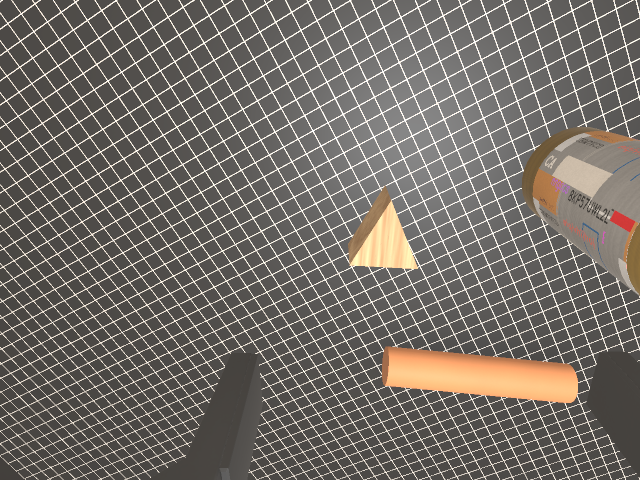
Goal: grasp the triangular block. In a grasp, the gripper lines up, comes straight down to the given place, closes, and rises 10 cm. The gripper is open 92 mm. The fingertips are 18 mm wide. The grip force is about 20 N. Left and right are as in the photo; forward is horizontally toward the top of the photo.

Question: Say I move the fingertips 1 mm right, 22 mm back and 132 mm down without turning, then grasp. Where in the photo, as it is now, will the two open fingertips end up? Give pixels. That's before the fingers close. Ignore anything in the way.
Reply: (299, 256) and (460, 254)

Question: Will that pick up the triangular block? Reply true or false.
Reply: true
